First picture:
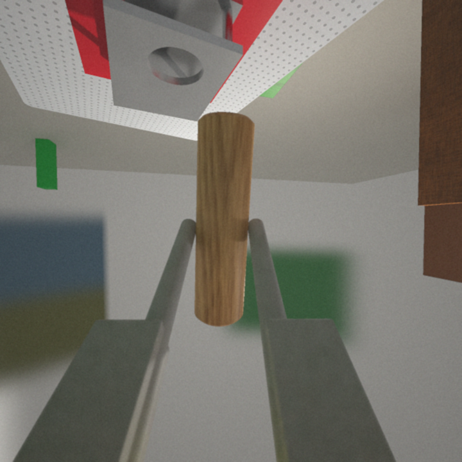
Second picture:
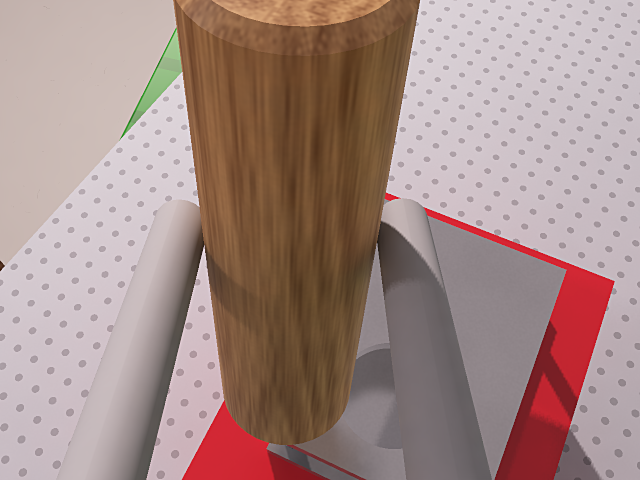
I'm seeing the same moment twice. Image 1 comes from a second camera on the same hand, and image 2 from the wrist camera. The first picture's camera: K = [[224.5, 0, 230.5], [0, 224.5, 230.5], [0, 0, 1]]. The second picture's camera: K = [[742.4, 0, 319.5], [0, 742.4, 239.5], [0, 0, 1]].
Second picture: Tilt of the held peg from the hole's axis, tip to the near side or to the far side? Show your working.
If it were straight, the held peg would be seen about 17° from end-on
It's seen about 26° from end-on
Its tail end leans 26 - 17 = 9° to the far side, so its tip points to the near side
So: Near side

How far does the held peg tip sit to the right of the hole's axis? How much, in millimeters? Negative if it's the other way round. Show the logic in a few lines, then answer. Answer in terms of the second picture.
Tip at (286, 387), hole at (392, 394)
Gap along the axis ≈ 29.2 mm
Pushed straight in, it lands at (291, 421)
Its miss has a component of 97.7 px left
Scale that way ≈ 3.92 px/mm
Offset = 97.7 / 3.92 = 24.9 mm
So: -24.9

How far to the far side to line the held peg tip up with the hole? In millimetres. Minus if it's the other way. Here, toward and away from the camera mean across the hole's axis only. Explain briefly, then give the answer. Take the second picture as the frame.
The second picture: tip at (286, 387), hole at (392, 394)
The first picture: tip at (226, 119), hole at (176, 68)
Let g be the gap along the axis, d the offset away from the second picture's camera, and s the offset to the right in the second picture
s ≈ -24.9 mm
In the second picture it looks -5.4 mm out along the axis: 0.29 g + 0.93 d + 0.21 s = -5.4
In the first picture it looks 17.3 mm out along the axis: 0.83 g + 0.55 d + 0.08 s = 17.3
Solving: g = 29.5 mm, d = -9.4 mm
So: 9.4

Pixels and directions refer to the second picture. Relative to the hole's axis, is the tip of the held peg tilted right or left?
Left
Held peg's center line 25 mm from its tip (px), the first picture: (224, 172)
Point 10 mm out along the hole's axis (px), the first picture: (176, 88)
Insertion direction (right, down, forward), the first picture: [-0.01, -1.00, -0.03]
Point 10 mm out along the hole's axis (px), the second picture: (395, 382)
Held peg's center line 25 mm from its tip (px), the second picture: (288, 329)
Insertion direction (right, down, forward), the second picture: [0.01, 0.47, 0.88]
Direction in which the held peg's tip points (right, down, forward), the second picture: [-0.05, 0.61, 0.79]
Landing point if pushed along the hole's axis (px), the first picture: (226, 57)

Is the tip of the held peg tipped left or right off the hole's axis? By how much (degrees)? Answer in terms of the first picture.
2° right

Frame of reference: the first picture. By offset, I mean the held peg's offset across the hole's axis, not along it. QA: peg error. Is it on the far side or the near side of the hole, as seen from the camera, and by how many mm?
Near side, 10.3 mm

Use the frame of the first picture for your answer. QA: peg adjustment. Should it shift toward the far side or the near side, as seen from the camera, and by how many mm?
Far side, 10.3 mm

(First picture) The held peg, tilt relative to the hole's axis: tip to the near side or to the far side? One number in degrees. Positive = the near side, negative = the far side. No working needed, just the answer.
10

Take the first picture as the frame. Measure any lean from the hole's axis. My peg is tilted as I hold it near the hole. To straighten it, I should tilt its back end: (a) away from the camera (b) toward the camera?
b
